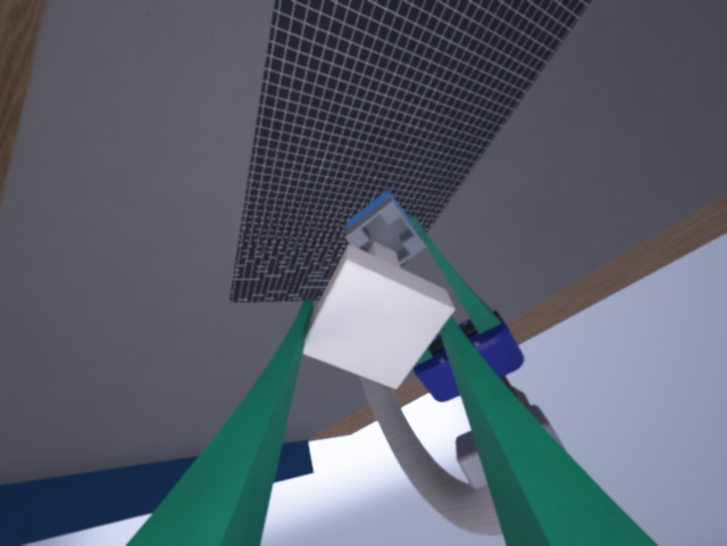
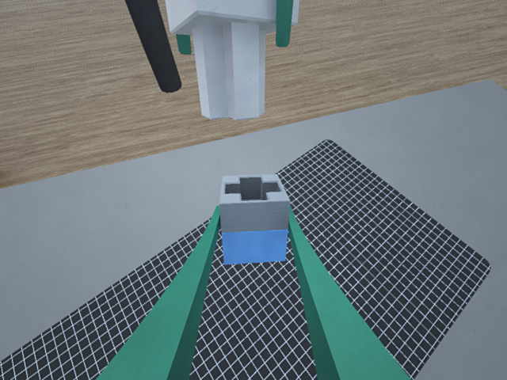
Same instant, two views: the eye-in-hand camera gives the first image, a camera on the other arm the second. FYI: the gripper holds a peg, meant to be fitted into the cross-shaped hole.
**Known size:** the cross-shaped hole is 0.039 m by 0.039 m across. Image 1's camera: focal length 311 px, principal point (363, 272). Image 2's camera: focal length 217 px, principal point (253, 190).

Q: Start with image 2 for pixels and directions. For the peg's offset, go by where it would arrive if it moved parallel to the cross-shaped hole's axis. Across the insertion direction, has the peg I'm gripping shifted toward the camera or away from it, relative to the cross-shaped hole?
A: It has shifted away from the camera.
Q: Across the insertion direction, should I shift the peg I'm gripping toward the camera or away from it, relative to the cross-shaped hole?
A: I should shift it toward the camera.
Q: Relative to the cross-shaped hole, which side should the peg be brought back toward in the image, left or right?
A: Right
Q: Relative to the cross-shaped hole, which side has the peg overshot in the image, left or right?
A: Left
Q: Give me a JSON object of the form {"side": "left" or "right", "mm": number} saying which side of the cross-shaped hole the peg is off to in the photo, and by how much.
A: {"side": "left", "mm": 11.6}
